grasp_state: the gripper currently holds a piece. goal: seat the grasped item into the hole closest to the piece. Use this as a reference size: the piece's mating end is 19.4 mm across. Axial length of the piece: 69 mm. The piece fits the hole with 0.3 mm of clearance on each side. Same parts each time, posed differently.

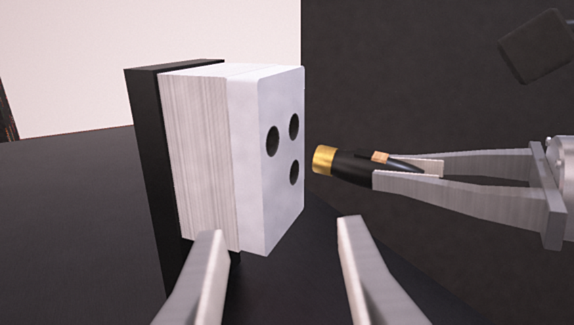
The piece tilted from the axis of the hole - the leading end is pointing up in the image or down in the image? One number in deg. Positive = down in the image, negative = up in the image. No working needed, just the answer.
-5

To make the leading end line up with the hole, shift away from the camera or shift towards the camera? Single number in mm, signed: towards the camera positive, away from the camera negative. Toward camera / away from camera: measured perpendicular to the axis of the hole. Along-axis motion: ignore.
10.1
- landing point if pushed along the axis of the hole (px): [277, 152]

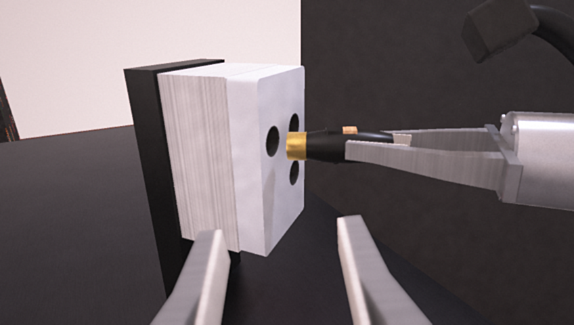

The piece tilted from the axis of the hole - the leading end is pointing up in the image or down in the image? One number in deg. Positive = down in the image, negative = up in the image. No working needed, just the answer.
7

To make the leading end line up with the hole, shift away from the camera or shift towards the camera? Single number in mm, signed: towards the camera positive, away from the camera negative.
0.8
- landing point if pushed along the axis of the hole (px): [272, 144]

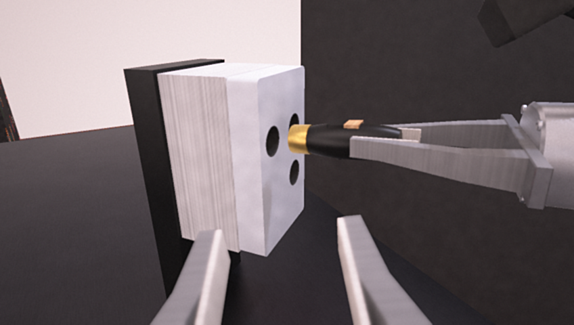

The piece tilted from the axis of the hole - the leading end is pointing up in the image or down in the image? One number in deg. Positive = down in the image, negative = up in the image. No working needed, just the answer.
4

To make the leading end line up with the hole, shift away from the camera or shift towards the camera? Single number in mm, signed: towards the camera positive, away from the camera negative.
-1.3
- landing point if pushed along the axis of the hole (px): [272, 136]

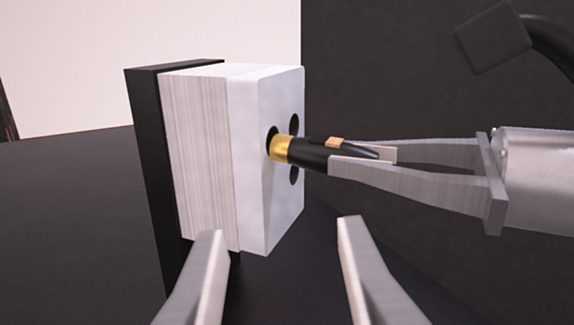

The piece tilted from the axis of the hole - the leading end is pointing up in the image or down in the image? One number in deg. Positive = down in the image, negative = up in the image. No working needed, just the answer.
-3

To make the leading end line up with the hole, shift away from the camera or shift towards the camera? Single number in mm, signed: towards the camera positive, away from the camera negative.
-1.6
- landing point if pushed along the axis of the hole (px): [271, 146]

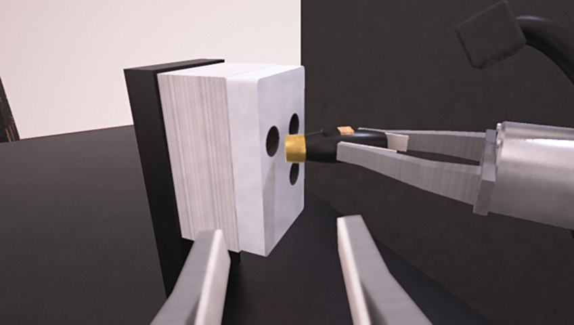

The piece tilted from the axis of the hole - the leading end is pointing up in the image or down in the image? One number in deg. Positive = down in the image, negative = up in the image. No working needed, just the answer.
10

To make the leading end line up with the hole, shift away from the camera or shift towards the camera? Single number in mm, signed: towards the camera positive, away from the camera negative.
0.4
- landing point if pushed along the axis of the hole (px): [272, 147]
